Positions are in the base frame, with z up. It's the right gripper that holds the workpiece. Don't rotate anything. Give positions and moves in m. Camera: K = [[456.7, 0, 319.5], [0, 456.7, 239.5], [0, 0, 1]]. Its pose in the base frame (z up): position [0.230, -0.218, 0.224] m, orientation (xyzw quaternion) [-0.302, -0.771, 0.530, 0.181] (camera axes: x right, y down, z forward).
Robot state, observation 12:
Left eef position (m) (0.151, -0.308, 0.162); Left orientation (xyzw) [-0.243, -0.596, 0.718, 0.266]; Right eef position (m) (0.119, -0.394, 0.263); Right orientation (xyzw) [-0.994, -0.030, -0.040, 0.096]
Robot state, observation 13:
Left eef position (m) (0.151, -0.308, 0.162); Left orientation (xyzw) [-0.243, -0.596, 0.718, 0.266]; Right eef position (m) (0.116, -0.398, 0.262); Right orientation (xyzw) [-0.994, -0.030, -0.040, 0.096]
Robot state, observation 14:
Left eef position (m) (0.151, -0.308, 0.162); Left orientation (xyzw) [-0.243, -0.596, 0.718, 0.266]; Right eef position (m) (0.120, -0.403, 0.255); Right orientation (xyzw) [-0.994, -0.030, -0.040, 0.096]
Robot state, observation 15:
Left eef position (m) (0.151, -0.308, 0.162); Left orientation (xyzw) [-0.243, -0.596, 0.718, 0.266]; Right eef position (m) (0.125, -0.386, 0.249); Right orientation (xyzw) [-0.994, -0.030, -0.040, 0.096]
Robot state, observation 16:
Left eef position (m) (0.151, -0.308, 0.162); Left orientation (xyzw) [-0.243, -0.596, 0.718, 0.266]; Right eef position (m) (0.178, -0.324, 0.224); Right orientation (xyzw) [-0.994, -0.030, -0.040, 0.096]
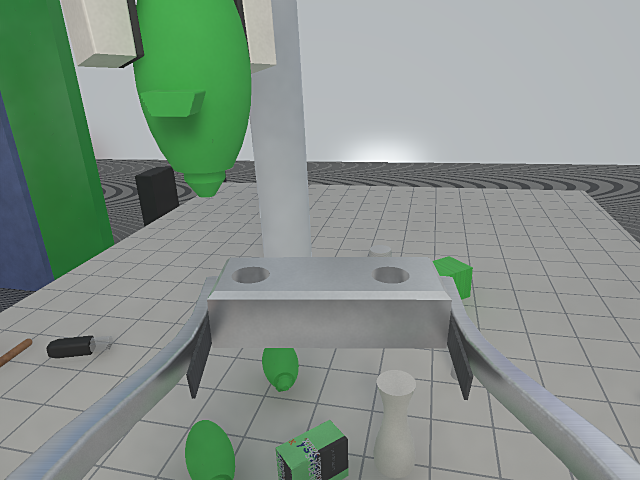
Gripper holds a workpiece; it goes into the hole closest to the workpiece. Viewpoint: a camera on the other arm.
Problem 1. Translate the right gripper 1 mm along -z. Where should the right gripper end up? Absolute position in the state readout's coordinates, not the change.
(0.178, -0.324, 0.223)
